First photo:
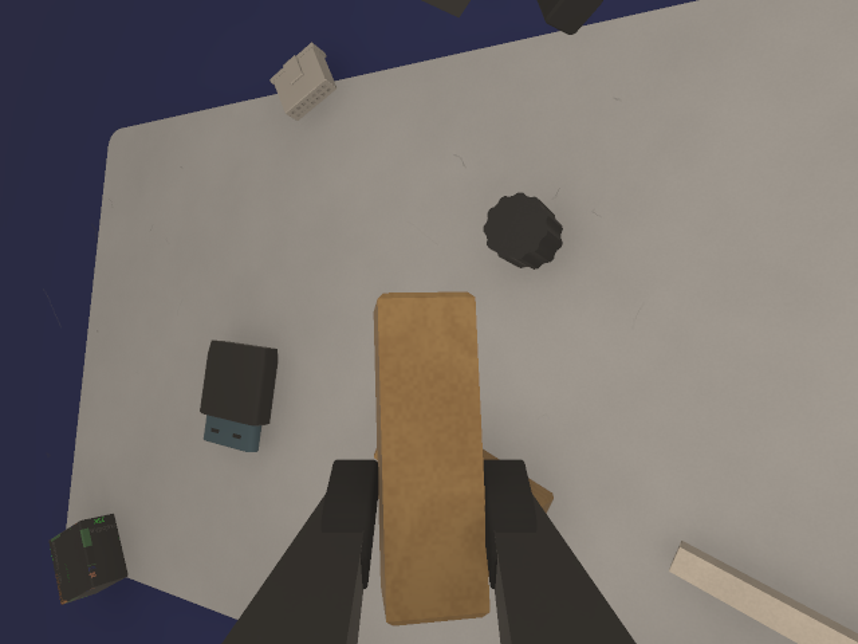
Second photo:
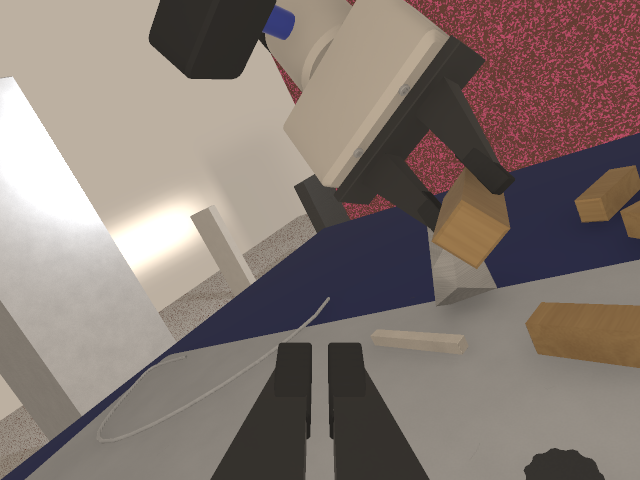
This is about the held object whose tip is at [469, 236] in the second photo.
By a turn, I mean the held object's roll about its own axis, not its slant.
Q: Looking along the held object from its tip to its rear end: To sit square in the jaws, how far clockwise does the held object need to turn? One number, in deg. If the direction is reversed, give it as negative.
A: 7.9

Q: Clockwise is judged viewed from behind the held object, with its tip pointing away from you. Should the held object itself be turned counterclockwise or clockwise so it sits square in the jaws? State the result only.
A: Counterclockwise

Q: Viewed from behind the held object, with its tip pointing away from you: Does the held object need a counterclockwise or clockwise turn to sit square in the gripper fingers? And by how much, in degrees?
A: 7.9° counterclockwise
